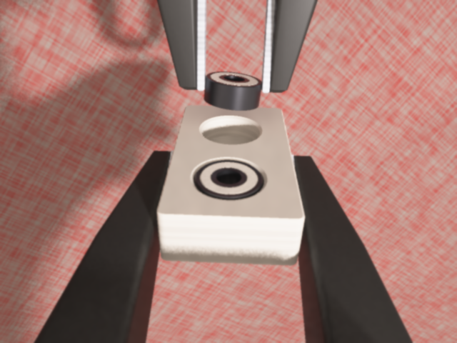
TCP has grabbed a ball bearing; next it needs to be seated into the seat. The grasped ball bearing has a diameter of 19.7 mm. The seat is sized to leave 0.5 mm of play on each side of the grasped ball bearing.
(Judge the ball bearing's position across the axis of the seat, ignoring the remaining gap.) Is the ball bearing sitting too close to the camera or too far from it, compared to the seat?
Too far
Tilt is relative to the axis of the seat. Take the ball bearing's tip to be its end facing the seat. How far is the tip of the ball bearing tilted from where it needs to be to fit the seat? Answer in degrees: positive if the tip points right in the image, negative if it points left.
-5°
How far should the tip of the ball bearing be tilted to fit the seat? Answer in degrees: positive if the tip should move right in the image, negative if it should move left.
+5°
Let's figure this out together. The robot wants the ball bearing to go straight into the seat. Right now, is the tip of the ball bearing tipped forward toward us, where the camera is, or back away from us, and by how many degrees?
Forward toward us, 6 degrees.
